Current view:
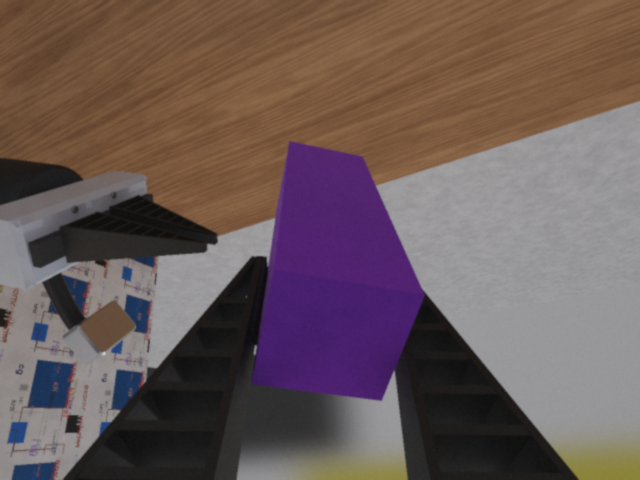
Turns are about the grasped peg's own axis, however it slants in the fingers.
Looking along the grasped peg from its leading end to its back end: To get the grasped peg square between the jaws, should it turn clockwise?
yes
